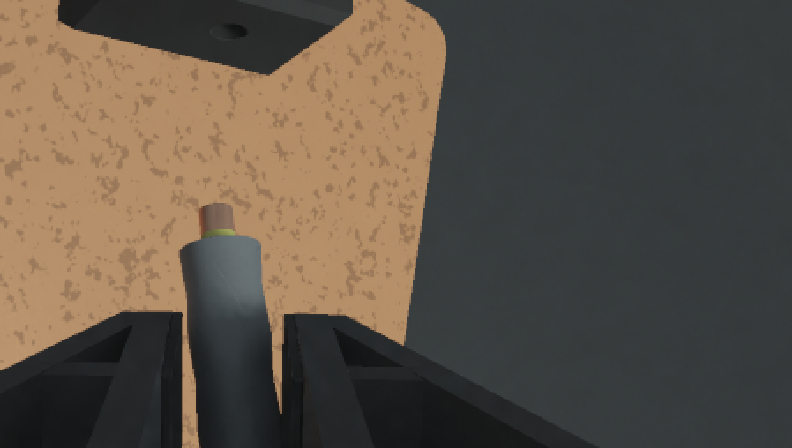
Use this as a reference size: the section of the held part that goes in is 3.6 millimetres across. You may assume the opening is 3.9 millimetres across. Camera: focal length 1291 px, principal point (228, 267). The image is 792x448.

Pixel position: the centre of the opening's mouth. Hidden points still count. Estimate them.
(228, 32)
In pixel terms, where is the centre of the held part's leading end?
(215, 208)
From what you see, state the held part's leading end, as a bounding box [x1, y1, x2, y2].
[198, 202, 232, 215]
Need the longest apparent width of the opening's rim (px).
36 px
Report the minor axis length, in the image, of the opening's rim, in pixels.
16 px
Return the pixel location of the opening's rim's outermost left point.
(211, 31)
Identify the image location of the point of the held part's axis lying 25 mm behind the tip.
(241, 444)
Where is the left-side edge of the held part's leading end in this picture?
(198, 210)
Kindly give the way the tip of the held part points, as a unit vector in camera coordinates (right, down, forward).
[-0.11, -0.95, 0.31]
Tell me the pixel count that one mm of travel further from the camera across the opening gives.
4.1
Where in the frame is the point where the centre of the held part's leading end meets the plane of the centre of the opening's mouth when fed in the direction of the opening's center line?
(218, 38)
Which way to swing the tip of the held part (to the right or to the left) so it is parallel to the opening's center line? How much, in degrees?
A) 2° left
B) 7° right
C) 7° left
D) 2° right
B
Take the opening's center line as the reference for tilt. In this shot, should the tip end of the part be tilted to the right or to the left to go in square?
It should be tilted to the right.
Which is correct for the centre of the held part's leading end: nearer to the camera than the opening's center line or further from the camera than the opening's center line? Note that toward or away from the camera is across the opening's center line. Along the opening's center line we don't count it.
Further
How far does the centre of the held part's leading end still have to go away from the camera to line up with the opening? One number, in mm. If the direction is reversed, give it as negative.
-1.5
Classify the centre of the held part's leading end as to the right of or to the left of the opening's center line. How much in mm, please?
Left, 1.1 mm
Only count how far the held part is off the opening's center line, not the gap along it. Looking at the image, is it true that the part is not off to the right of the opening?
Yes
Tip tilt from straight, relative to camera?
2° away from the camera.
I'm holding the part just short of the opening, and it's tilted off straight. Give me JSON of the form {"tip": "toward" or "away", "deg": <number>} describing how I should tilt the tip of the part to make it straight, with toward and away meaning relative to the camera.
{"tip": "toward", "deg": 2}
